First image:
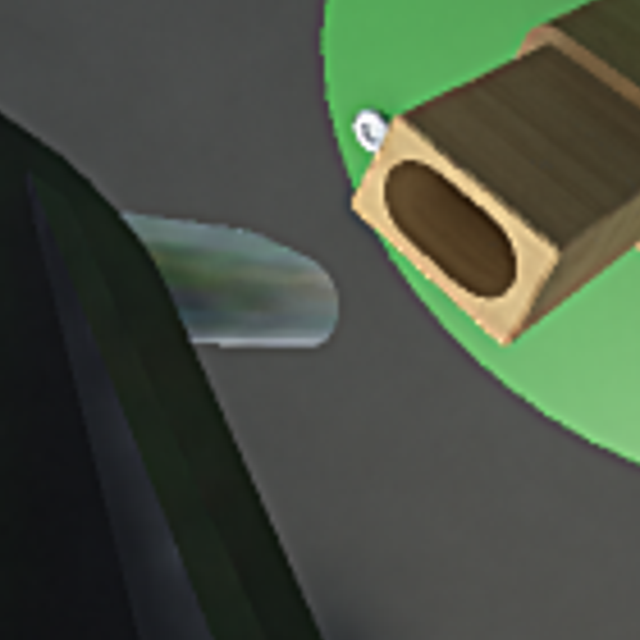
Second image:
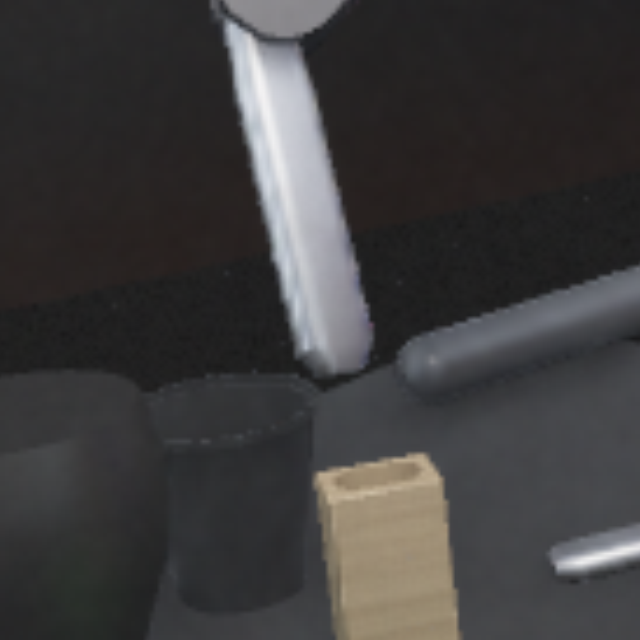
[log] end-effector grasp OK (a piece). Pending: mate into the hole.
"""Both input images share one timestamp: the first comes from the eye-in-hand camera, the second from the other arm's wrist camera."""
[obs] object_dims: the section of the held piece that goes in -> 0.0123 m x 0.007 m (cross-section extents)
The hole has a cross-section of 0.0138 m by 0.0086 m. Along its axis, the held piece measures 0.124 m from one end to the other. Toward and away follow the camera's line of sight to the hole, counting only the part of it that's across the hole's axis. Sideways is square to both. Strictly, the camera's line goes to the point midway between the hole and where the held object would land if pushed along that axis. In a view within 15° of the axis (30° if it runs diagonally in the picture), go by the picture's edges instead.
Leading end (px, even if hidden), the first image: (290, 287)
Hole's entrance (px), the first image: (447, 227)
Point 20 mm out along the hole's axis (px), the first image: (341, 293)
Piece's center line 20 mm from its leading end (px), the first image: (193, 279)
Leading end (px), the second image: (341, 372)
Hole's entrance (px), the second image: (377, 475)
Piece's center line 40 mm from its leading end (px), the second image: (278, 109)
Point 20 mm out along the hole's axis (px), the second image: (363, 350)
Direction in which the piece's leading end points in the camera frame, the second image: [0.24, 0.97, -0.06]
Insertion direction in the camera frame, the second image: [0.09, 0.95, 0.30]
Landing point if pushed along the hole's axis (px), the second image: (356, 491)
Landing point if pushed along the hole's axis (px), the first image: (391, 228)
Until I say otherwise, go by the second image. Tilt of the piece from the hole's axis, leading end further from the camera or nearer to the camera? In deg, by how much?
Nearer, 21.7°
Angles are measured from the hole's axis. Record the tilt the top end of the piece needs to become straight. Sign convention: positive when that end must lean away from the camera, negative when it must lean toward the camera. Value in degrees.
-21.7°
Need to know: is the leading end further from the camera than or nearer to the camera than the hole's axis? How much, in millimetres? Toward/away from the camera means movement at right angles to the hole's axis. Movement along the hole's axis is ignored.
Nearer, 5.2 mm
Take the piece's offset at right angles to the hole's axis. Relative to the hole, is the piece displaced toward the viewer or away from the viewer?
Toward the viewer
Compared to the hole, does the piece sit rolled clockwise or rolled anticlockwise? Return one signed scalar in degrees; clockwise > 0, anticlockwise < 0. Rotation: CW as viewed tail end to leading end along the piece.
-22.9
